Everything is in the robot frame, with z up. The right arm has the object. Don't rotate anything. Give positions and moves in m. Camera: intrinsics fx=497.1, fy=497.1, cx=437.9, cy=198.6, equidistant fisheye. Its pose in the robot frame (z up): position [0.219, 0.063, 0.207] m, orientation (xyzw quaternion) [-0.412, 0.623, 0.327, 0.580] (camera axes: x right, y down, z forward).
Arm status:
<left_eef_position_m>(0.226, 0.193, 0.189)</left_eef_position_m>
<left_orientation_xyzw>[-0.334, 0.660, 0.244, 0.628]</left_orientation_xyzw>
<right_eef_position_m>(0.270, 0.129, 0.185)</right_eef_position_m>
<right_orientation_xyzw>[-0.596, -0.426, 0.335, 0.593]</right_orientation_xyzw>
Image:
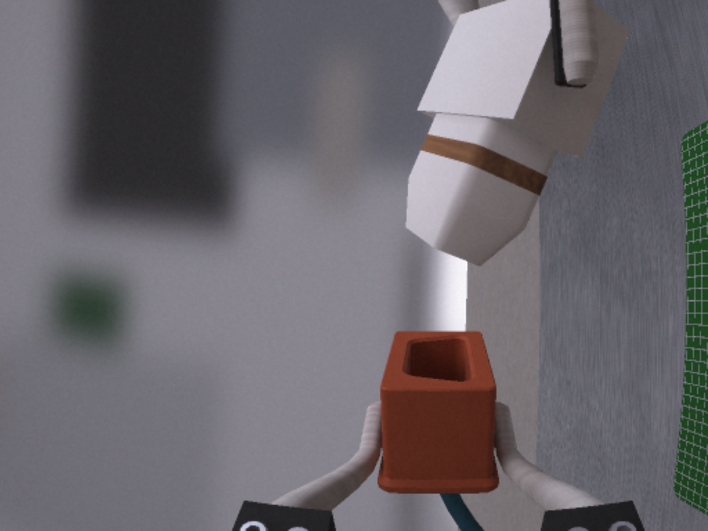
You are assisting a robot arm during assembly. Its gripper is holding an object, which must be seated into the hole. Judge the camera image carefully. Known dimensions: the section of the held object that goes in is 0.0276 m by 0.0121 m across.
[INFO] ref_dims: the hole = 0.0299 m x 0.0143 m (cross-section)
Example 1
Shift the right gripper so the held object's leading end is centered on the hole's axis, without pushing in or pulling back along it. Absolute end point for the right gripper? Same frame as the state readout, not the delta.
(0.284, 0.153, 0.182)
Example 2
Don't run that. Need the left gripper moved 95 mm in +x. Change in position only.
(0.095, 0.000, 0.000)
